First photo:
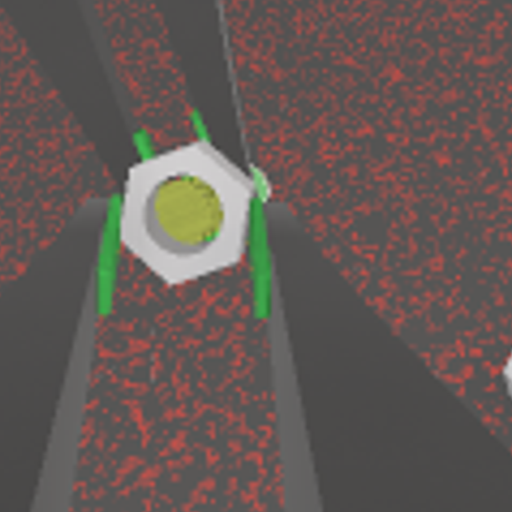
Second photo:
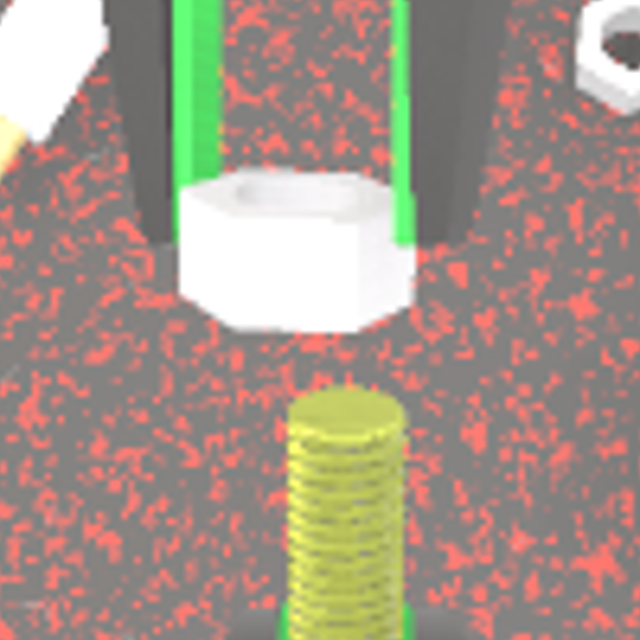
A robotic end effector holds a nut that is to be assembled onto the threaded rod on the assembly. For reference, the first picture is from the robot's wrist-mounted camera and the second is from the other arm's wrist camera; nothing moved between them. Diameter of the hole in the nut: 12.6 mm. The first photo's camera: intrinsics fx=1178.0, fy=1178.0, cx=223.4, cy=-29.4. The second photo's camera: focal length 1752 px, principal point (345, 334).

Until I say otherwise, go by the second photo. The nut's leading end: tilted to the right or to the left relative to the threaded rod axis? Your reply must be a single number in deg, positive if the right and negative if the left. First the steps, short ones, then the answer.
Leading end at (295, 300)
10 mm back along its center line: (299, 196)
If it were straight, that would be at (294, 199)
The difference has a component of 5.1 px to the right
At about 10.83 px/mm, that's 5.1 / 10.83 = 0.5 mm
Its tail end leans asin(0.5 / 10) = 3° that way, so its leading end points to the left
=> -3
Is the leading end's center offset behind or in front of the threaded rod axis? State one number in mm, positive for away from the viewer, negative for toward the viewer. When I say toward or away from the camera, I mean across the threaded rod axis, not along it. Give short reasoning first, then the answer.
Leading end at (295, 300), threaded rod at (345, 410)
Gap along the axis ≈ 11.8 mm
Pushed straight on, it lands at (296, 413)
Its miss has a component of 2.5 px toward the viewer
Scale that way ≈ 4.44 px/mm
Offset = 2.5 / 4.44 = 0.6 mm
=> -0.6
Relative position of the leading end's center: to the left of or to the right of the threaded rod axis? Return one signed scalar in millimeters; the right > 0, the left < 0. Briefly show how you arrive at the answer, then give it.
Leading end at (295, 300), threaded rod at (345, 410)
Gap along the axis ≈ 11.8 mm
Pushed straight on, it lands at (296, 413)
Its miss has a component of 49.2 px to the left
Scale that way ≈ 10.29 px/mm
Offset = 49.2 / 10.29 = 4.8 mm
=> -4.8
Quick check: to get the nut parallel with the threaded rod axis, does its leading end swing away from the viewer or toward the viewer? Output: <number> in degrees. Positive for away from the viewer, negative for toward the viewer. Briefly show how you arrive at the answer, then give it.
Leading end at (295, 300)
10 mm back along its center line: (299, 196)
If it were straight, that would be at (294, 199)
The difference has a component of 2.9 px away from the viewer
At about 3.45 px/mm, that's 2.9 / 3.45 = 0.8 mm
Its tail end leans asin(0.8 / 10) = 5° that way, so its leading end points toward the viewer
=> 5
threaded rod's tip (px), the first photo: (178, 215)
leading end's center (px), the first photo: (193, 205)
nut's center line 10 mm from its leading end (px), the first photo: (183, 215)
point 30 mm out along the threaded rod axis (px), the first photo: (148, 226)
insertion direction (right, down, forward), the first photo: [0.11, 0.15, 0.98]
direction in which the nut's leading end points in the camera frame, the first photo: [0.12, 0.05, 0.99]
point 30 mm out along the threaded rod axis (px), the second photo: (345, 111)
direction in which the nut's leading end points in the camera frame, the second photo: [-0.05, 0.95, 0.31]
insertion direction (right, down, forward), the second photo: [0.00, 0.92, 0.39]
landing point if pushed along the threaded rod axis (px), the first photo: (202, 202)
